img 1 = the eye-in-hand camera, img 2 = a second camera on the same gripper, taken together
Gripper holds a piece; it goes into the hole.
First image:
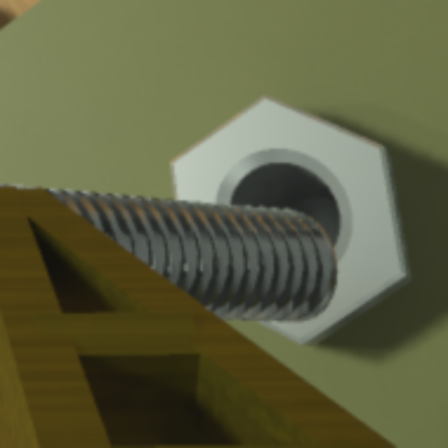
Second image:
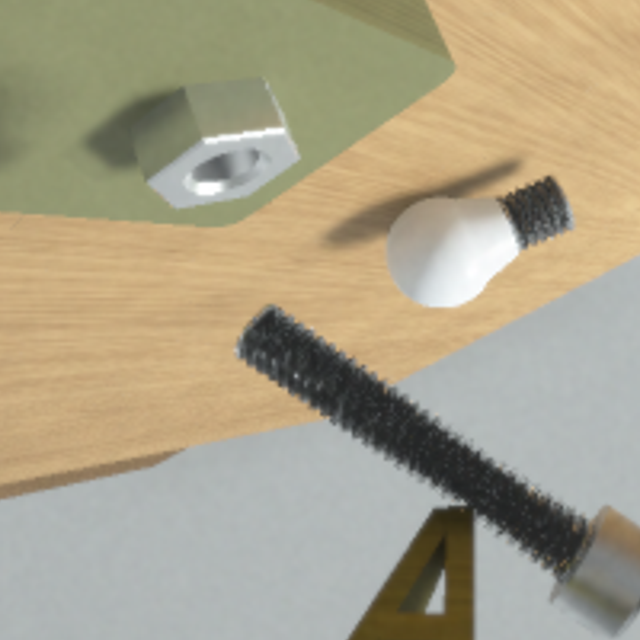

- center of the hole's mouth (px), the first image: (282, 215)
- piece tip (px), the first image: (295, 265)
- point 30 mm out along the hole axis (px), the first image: (230, 176)
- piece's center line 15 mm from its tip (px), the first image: (147, 256)
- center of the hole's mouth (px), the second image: (227, 171)
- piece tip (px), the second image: (254, 329)
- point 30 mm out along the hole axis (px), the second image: (306, 382)
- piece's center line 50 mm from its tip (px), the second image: (614, 577)
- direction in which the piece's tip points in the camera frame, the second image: [-0.83, -0.53, 0.15]
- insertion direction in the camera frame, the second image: [-0.40, -0.88, 0.26]
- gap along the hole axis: 0.0227 m
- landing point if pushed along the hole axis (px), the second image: (194, 164)
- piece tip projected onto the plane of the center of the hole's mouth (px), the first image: (326, 282)

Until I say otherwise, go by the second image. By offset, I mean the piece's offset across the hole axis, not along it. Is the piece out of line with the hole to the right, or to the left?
left

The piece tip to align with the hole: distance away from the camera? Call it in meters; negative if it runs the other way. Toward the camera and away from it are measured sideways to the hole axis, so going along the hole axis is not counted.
0.0053

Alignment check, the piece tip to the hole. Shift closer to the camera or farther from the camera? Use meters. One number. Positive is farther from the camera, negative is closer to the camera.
0.0053

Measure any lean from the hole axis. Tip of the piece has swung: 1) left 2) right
1
